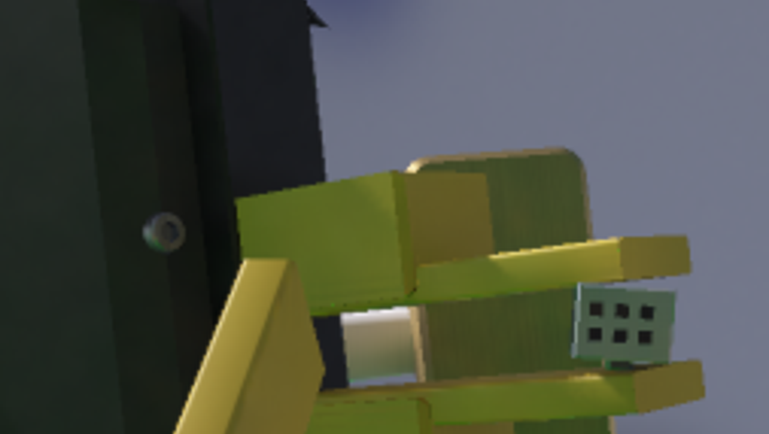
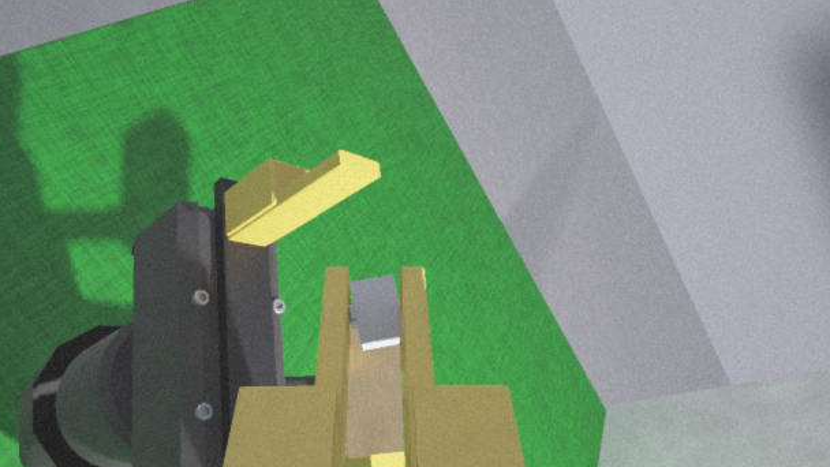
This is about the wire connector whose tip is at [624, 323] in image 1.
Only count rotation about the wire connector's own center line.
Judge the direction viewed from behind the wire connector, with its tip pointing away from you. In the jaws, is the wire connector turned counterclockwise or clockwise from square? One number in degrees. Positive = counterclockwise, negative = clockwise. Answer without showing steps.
10
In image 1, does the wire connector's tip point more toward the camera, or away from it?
Toward
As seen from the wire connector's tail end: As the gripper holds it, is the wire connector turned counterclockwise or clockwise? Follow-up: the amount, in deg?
Counterclockwise, 10°
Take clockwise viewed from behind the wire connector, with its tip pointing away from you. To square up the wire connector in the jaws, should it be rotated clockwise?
Yes
